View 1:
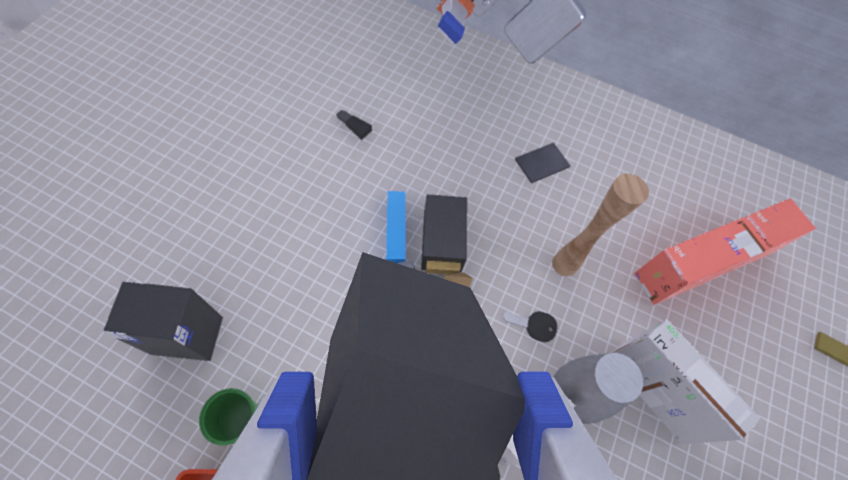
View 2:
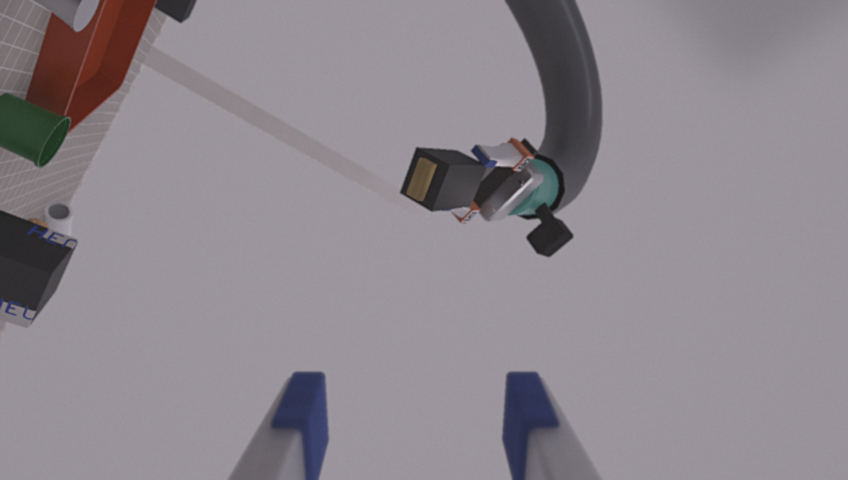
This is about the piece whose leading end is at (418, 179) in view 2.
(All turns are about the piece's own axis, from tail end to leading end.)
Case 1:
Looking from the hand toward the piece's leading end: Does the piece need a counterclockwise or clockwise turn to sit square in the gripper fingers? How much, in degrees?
Counterclockwise, 21 degrees
